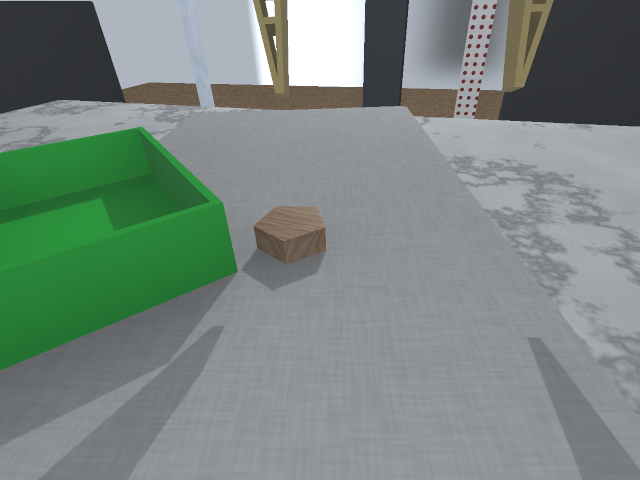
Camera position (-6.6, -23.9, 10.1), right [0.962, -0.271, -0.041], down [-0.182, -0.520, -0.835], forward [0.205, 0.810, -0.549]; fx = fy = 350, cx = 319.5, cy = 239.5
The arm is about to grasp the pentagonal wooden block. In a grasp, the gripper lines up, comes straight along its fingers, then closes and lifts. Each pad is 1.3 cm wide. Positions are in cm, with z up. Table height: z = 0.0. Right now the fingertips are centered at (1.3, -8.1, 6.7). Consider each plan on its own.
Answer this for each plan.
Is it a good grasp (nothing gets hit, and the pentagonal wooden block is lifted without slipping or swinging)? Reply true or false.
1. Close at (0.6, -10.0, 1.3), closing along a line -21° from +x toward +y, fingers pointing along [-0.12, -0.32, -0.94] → false
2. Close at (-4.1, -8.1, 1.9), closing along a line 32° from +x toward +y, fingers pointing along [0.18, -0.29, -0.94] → false
